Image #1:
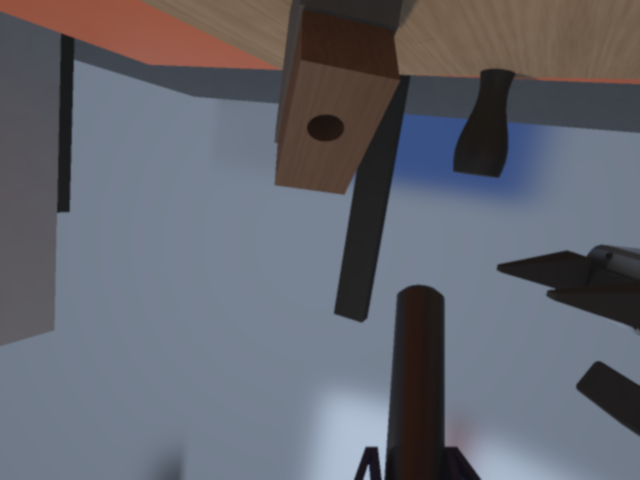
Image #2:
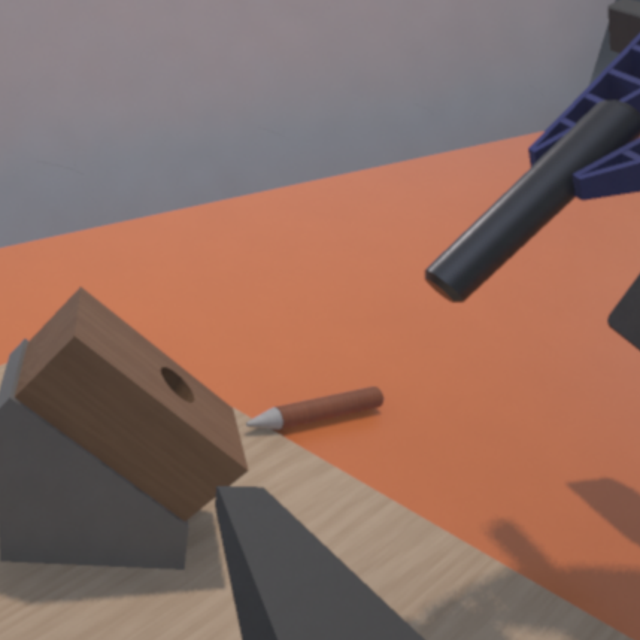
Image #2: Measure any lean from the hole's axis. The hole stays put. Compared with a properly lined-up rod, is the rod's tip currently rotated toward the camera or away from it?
The tip is rotated 9° toward the camera.
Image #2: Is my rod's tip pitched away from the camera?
No.
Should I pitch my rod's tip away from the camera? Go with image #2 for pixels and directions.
Yes.
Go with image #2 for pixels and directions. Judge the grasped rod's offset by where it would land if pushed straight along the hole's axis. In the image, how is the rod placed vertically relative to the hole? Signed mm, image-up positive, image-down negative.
-32.3 mm
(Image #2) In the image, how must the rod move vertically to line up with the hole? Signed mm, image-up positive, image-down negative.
+32.3 mm
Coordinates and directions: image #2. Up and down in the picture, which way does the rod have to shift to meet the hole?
Up
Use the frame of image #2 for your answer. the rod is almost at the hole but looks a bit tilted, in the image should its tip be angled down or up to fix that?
its tip should be angled up.
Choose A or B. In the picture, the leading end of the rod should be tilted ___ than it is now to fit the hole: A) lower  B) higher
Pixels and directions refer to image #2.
B
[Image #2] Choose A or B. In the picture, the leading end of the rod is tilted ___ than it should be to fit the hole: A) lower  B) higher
A
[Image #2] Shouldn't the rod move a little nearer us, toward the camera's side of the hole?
No
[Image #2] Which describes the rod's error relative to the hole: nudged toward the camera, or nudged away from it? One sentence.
It's nudged toward the camera.
